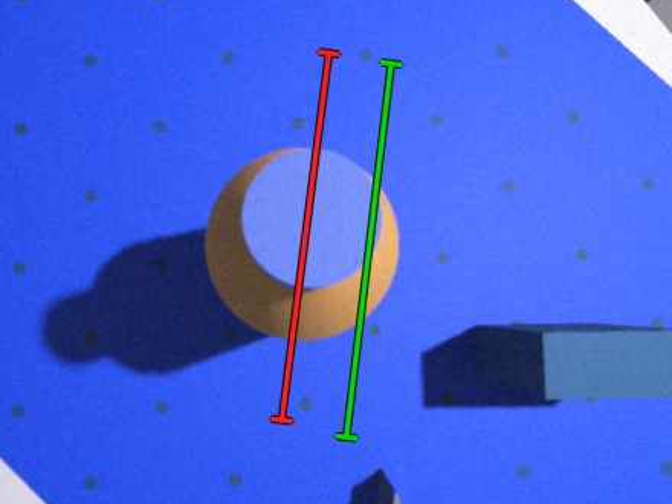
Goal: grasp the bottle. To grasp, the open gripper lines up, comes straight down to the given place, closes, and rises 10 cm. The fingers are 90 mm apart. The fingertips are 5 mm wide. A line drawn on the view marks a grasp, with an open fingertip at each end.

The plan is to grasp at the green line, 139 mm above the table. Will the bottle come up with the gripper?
No
